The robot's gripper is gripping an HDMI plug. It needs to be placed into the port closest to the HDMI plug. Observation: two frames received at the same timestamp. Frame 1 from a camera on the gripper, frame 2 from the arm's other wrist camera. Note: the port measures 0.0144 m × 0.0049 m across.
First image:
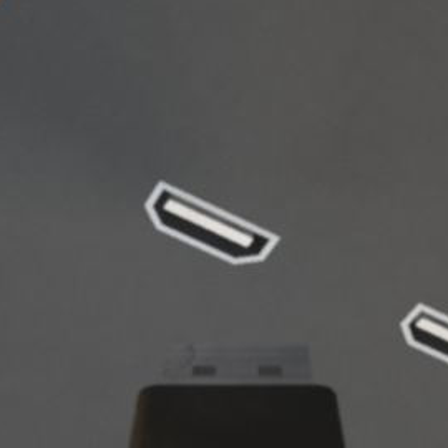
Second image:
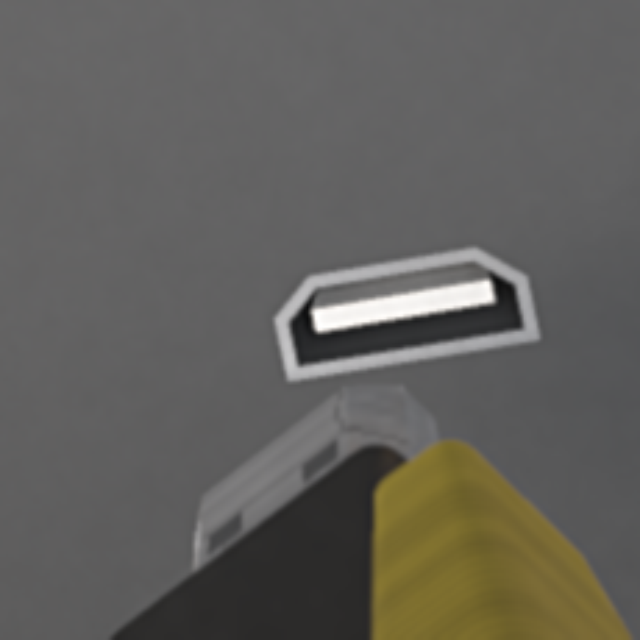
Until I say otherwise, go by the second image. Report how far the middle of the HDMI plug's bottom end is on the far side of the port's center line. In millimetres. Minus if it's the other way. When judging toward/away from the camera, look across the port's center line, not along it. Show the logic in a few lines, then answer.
The second image: tip at [302, 466], port at [402, 311]
The first image: tip at [237, 362], port at [208, 228]
Let g be the gap along the axis, d the offset away from the second image's camera, and s the offset to the right in the second image
s ≈ -4.7 mm
In the second image it looks 7.9 mm out along the axis: 0.39 g + 0.92 d + 0.05 s = 7.9
In the first image it looks 12.6 mm out along the axis: 0.64 g - 0.59 d - 0.49 s = 12.6
Solving: g = 17.4 mm, d = 1.5 mm
=> 1.5
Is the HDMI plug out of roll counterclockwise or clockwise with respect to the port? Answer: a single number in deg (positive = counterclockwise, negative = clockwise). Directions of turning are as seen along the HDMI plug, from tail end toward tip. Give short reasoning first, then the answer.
Across its tip, its midline runs from [201, 543] to [406, 387]
Matched to the port, that would run from [169, 492] to [436, 441]
So it's rolled about 29° counterclockwise
=> 29
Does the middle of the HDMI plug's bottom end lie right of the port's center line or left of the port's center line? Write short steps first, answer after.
Tip at [302, 466], port at [402, 311]
Gap along the axis ≈ 17.4 mm
Pushed straight in, it lands at [325, 323]
Its miss has a component of 75.7 px left
Scale that way ≈ 16.21 px/mm
Offset = 75.7 / 16.21 = 4.7 mm
=> Left
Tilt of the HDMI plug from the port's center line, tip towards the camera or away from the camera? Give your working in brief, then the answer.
If it were straight, the HDMI plug would be seen about 29° from end-on
It's seen about 39° from end-on
Its tail end leans 39 - 29 = 10° away from the camera, so its tip points towards the camera
=> Towards
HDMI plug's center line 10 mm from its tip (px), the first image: [237, 435]
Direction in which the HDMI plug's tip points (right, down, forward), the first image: [0.00, -0.27, 0.96]
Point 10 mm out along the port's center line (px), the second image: [399, 385]
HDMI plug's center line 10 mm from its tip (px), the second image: [305, 618]
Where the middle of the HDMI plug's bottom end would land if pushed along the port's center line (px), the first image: [244, 245]
